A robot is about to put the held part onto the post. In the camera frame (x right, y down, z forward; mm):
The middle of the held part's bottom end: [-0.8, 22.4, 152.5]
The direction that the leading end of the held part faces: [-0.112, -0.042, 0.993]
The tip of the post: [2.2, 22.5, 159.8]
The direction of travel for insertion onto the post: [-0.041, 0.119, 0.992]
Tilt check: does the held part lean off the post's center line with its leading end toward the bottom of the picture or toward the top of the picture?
up
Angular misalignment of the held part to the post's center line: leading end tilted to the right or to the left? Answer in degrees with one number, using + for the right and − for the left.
-4
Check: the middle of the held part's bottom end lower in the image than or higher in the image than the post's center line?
lower
